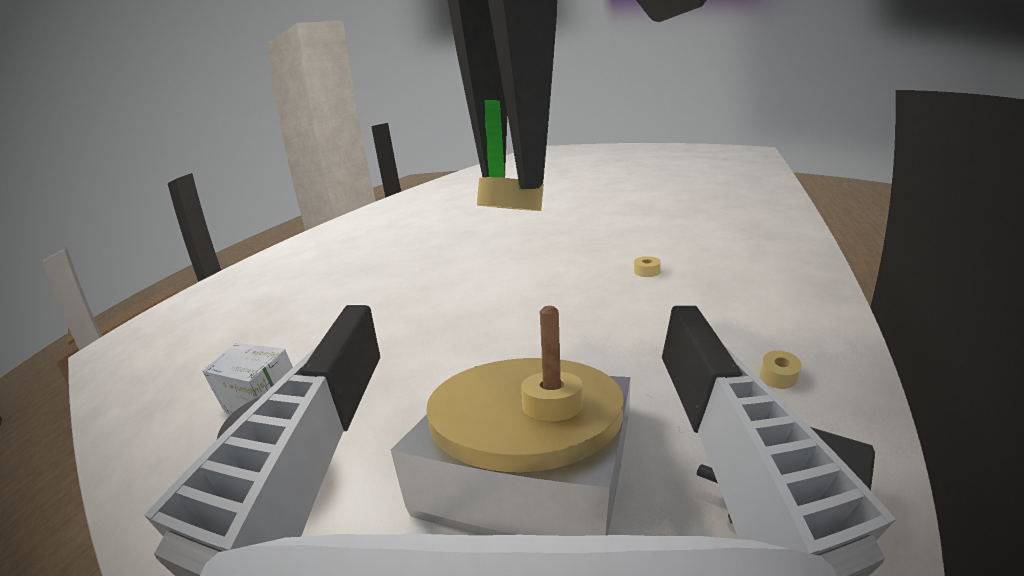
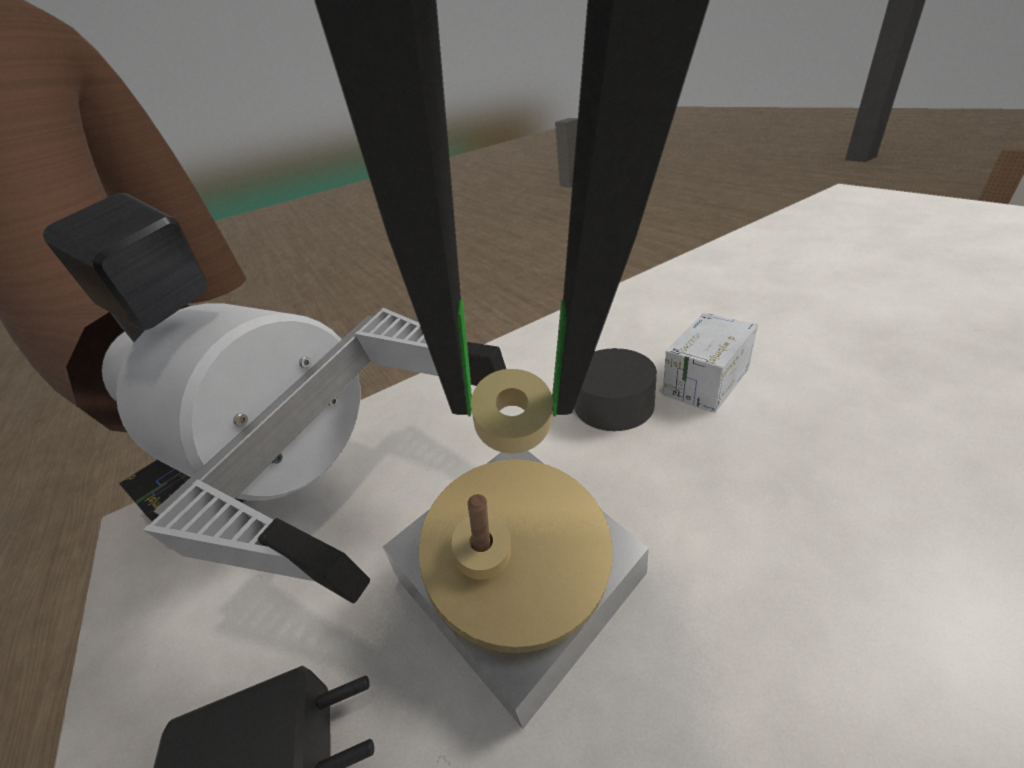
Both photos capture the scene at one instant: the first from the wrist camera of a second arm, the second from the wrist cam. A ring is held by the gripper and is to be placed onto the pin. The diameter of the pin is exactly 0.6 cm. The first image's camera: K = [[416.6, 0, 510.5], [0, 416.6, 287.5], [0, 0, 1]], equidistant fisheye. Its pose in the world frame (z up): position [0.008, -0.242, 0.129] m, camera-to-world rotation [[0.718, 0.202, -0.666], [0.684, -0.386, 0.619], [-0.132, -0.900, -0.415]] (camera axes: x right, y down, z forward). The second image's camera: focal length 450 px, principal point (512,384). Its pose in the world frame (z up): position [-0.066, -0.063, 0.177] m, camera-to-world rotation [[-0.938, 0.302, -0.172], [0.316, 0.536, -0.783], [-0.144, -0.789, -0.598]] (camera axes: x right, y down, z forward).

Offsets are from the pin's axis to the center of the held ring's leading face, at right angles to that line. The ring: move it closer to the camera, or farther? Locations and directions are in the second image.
Closer
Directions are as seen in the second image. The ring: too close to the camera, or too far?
Too far
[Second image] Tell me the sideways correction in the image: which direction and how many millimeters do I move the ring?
Left, 11 mm
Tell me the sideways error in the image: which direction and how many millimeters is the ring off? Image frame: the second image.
Right, 11 mm
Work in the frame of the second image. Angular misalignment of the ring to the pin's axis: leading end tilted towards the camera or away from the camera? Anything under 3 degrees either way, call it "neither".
away
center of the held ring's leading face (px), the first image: (508,208)
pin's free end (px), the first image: (548,307)
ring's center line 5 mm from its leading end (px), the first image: (510,192)
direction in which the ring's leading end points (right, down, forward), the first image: [-0.09, 0.98, 0.17]
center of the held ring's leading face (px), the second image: (512,418)
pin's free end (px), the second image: (476,500)
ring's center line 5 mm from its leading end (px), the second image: (512,409)
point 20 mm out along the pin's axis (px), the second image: (472,463)
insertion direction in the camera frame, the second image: [0.00, 0.70, 0.71]
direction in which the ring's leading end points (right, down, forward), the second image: [0.01, 0.57, 0.82]
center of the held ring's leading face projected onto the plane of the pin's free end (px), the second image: (512,482)
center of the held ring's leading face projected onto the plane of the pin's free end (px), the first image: (515,303)
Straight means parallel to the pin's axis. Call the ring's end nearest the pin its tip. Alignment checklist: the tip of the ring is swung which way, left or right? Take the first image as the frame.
left
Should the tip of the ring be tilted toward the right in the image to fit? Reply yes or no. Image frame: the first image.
yes
